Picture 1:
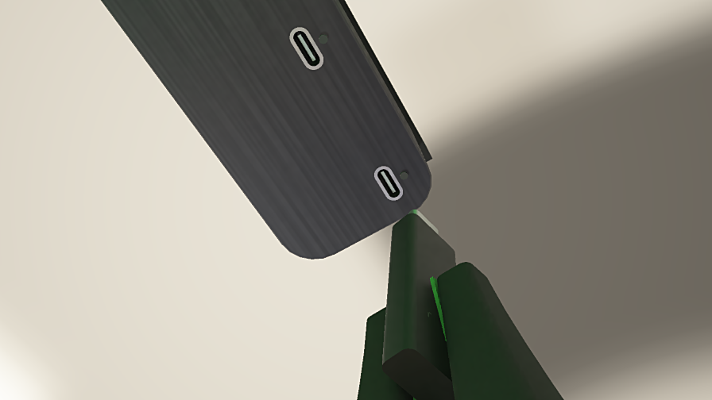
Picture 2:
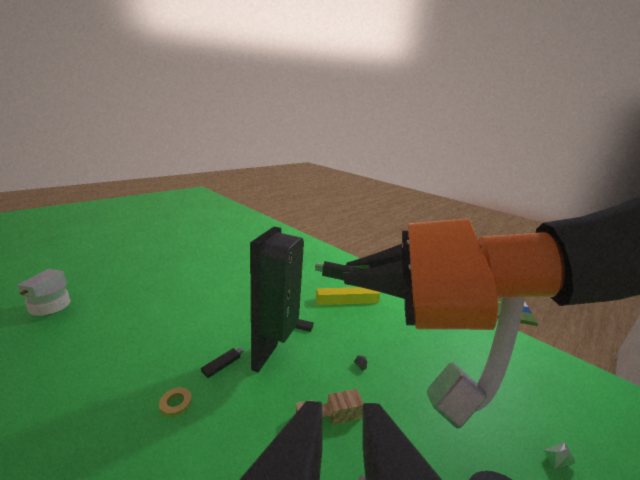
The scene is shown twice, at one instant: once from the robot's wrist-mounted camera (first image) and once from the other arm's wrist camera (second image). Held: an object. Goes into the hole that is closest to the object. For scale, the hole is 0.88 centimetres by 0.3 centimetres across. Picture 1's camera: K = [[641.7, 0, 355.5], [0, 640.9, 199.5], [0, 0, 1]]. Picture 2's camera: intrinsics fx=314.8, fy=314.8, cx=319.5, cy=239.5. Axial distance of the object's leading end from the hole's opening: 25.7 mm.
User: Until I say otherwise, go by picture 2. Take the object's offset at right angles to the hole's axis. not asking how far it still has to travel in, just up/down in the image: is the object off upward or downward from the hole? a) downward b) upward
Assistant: a
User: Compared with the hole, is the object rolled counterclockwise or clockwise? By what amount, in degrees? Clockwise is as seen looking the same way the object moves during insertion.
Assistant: 15° counterclockwise
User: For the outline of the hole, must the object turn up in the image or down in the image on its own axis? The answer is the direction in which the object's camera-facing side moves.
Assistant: up
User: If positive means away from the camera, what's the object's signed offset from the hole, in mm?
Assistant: -4.0 mm
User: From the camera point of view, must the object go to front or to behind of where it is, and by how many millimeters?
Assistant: To behind, 4.0 mm
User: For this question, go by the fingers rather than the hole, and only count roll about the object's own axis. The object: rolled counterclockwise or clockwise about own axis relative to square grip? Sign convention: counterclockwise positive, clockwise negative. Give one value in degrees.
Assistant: +5
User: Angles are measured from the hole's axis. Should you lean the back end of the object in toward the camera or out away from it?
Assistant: toward
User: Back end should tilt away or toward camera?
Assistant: toward
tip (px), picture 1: (423, 222)
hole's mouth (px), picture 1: (388, 183)
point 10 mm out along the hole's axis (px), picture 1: (394, 201)
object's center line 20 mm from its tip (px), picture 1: (424, 276)
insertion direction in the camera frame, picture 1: [-0.09, -0.45, 0.89]
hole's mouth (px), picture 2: (290, 257)
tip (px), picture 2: (315, 266)
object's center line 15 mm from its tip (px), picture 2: (332, 270)
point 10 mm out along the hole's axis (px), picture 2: (300, 260)
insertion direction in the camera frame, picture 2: [-0.94, -0.20, 0.28]
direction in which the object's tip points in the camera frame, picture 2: [-0.98, -0.20, 0.10]
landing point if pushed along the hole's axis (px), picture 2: (288, 260)
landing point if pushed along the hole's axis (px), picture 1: (404, 173)
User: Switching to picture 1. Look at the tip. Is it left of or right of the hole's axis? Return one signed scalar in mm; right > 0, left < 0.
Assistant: +4.6
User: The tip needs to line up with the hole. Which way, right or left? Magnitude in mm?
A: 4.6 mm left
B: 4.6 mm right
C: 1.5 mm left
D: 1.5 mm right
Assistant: A
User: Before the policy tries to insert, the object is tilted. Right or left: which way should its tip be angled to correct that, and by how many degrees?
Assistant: Left, 10 degrees
